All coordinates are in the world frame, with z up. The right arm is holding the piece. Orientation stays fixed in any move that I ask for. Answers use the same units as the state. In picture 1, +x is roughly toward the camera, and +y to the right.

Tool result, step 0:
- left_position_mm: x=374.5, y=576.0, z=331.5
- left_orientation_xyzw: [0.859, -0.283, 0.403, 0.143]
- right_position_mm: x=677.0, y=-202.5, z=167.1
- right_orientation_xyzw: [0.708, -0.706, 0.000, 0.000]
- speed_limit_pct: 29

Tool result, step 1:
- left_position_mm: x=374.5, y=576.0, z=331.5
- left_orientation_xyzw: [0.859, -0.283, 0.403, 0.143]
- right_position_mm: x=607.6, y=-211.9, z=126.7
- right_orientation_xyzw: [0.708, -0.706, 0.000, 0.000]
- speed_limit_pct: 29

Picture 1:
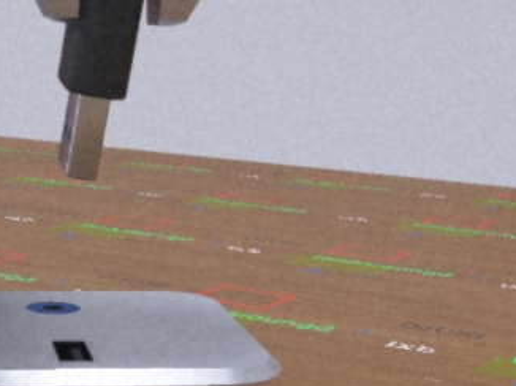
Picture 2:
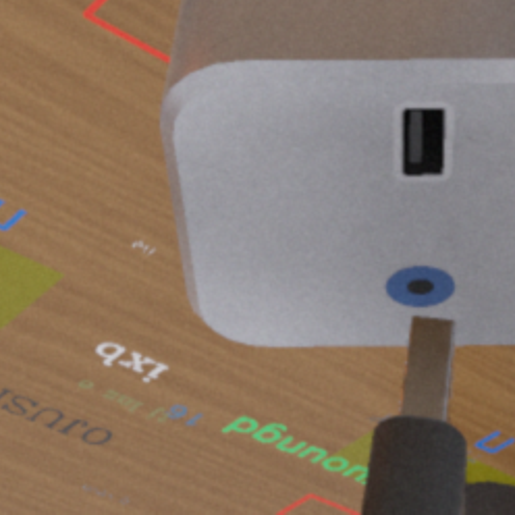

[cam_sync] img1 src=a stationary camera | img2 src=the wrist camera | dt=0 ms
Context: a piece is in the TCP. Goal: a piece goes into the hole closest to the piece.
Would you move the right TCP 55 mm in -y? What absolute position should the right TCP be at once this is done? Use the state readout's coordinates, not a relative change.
x=607.6, y=-266.9, z=126.7
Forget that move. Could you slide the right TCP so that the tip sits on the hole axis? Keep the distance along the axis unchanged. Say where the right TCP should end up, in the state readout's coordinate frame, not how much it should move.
x=606.7, y=-211.8, z=126.7
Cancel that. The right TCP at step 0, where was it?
x=677.0, y=-202.5, z=167.1
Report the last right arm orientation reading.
[0.708, -0.706, 0.000, 0.000]
